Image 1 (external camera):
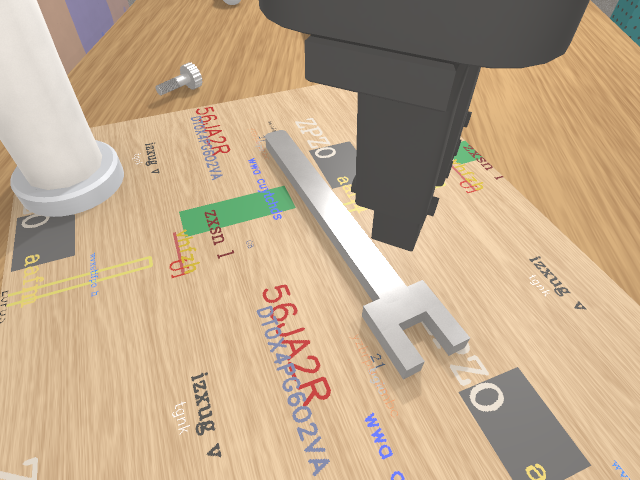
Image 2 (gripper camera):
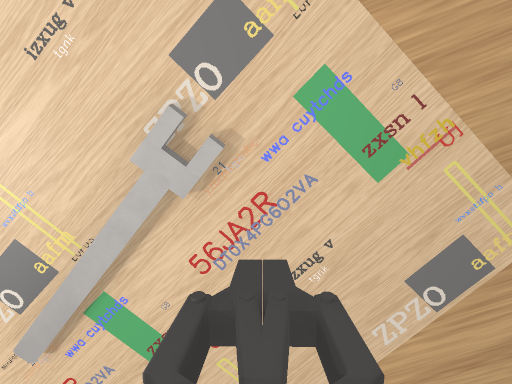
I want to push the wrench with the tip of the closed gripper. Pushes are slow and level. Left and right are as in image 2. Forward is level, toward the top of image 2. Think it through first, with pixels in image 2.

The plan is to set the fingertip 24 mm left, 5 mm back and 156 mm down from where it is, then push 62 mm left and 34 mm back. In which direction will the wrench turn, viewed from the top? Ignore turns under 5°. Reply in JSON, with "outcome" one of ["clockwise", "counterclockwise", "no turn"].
Center of mass: [110, 241]
Path: [231, 175] to [156, 214]
Looking along the push, its line passes 2 mm right of the center of mass.
That leaves almost no lever to turn it.
Answer: {"outcome": "no turn"}
